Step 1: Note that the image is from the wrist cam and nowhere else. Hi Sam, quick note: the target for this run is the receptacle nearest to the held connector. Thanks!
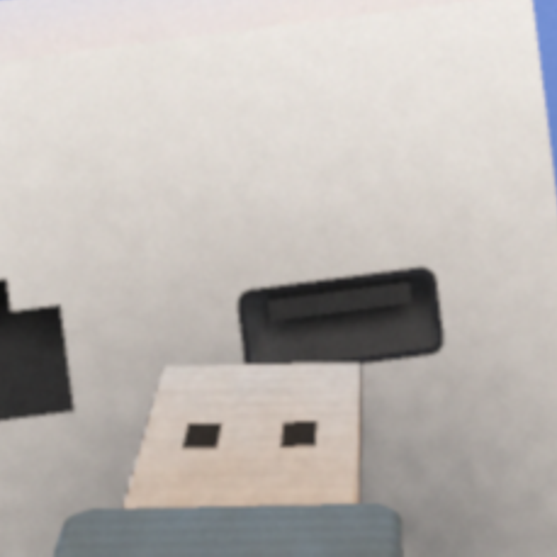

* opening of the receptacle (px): (340, 321)
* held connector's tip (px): (262, 397)
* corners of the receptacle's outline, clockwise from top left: (243, 297), (428, 272), (438, 346), (252, 371)
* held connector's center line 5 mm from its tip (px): (252, 463)
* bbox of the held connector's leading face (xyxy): [161, 360, 362, 433]
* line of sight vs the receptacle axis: 30.4°
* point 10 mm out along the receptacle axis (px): (331, 423)
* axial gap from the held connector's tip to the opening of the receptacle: 7.0 mm
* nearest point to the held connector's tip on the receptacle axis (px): (334, 389)
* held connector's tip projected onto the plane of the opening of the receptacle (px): (276, 328)

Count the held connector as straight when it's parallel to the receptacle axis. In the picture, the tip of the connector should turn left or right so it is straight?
right

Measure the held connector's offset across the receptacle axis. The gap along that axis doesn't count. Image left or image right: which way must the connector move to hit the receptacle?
Image right

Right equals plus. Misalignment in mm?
-4.2 mm

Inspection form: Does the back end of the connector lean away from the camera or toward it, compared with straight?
The back end leans 4.7° away from the camera.

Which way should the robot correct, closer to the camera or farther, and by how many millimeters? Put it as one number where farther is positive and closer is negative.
-1.0 mm

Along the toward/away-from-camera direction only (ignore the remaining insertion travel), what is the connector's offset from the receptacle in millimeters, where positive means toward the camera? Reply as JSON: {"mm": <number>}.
{"mm": -1.0}

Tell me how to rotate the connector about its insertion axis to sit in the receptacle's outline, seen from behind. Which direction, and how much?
Counterclockwise, 7.2 degrees

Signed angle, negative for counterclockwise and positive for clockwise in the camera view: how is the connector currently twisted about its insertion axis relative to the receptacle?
7.2°
